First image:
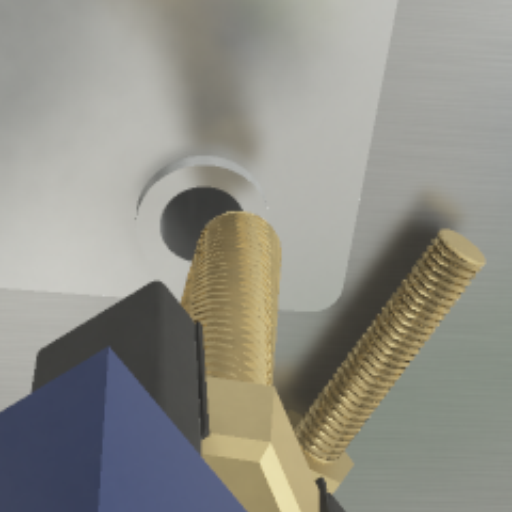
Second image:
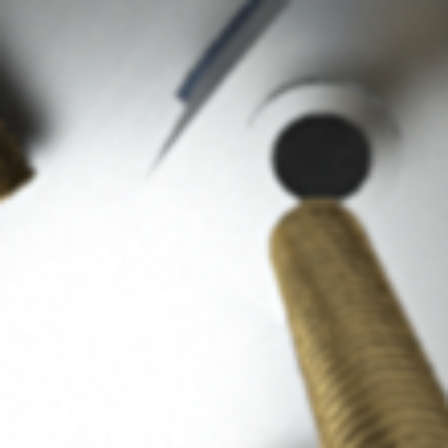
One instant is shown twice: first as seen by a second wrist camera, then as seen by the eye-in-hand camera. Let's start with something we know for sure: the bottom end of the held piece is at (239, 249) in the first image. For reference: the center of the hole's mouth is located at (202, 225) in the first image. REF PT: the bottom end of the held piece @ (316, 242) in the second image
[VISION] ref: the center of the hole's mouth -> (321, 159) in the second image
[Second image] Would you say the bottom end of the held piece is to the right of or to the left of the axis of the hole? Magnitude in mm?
0.8 mm right

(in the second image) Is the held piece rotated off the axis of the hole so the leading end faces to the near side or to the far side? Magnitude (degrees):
3 degrees to the far side

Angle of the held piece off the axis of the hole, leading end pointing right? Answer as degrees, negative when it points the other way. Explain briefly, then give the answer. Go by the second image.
Leading end at (316, 242)
30 mm back along its center line: (368, 380)
If it were straight, that would be at (298, 388)
The difference has a component of 68.3 px right
At about 10.95 px/mm, that's 68.3 / 10.95 = 6.2 mm
Its rear end leans asin(6.2 / 30) = 12° that way, so its leading end points left
Answer: -12

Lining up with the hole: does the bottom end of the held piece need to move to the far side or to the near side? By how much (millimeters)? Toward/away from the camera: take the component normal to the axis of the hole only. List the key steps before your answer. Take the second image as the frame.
The second image: leading end at (316, 242), hole at (321, 159)
The first image: leading end at (239, 249), hole at (202, 225)
Let g be the gap along the axis, d the offset away from the second image's camera, and s the offset to the right in the second image
s ≈ 0.8 mm
In the second image it looks 9.7 mm out along the axis: 0.37 g + 0.93 d - 0.01 s = 9.7
In the first image it looks 3.8 mm out along the axis: 0.48 g - 0.31 d - 0.82 s = 3.8
Solving: g = 12.7 mm, d = 5.4 mm
Answer: 5.4 mm to the near side
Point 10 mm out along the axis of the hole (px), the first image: (205, 259)
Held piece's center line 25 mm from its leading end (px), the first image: (226, 323)
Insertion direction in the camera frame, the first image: [-0.08, -0.35, 0.93]
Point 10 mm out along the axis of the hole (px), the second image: (316, 190)
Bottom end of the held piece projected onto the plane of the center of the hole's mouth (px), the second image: (322, 199)
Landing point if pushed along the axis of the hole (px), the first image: (233, 206)

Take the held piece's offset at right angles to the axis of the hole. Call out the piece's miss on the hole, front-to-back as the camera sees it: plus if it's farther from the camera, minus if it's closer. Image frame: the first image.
-2.5 mm

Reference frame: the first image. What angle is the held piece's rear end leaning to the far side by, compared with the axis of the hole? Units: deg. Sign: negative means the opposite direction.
-11

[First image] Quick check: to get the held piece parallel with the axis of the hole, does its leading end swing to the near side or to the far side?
Near side
